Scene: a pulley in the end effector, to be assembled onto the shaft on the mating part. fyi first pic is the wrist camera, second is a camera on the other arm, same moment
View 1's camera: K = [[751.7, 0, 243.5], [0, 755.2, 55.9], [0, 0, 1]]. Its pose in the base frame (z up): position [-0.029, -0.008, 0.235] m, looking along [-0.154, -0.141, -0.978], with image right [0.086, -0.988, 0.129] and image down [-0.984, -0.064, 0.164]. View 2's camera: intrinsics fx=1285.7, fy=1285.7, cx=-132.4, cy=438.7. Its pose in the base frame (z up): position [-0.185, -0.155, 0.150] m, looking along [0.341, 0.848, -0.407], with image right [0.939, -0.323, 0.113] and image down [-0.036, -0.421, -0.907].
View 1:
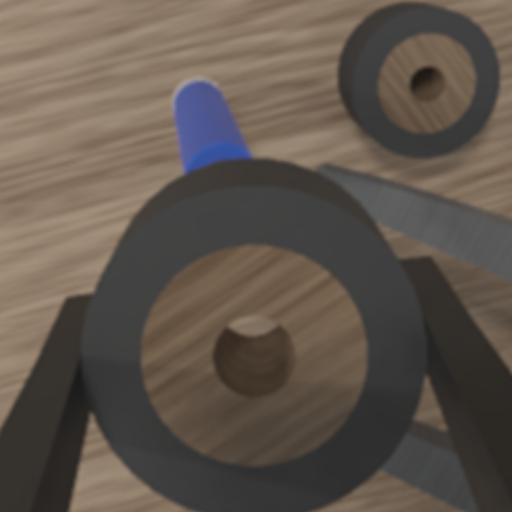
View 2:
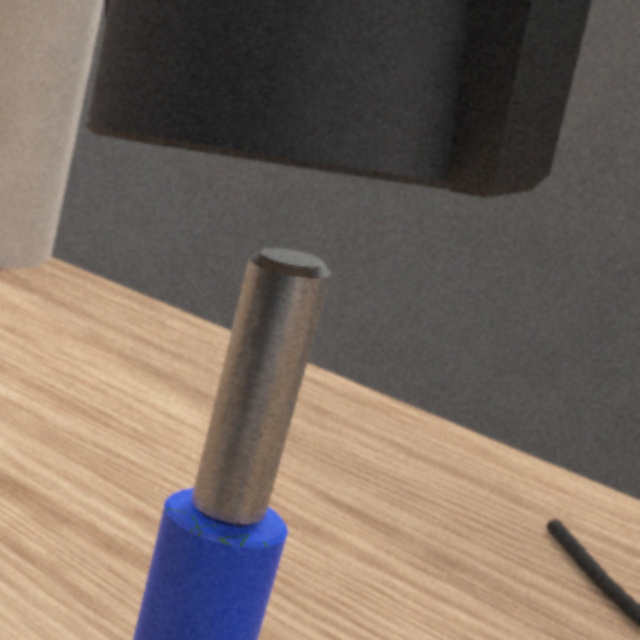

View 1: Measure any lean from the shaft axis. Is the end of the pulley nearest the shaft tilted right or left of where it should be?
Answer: right
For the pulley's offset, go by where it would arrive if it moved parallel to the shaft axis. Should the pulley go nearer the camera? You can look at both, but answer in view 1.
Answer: Yes
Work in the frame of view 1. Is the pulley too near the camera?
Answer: No
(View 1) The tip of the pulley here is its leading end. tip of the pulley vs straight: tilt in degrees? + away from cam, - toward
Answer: +7°
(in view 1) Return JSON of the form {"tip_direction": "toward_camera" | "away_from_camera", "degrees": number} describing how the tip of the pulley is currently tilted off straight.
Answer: {"tip_direction": "away_from_camera", "degrees": 7}
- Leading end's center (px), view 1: (252, 301)
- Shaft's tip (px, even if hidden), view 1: (242, 244)
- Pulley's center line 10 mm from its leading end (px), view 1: (253, 328)
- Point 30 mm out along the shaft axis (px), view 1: (269, 333)
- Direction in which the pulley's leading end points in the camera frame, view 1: [0.00, -0.07, 1.00]
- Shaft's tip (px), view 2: (292, 257)
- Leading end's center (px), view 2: (286, 163)
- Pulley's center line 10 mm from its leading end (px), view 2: (306, 75)
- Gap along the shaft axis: 11.5 mm
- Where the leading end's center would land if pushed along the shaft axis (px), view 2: (262, 258)
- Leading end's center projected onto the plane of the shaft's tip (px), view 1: (243, 269)
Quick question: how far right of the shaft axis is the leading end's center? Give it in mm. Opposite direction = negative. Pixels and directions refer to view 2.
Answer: -3.3
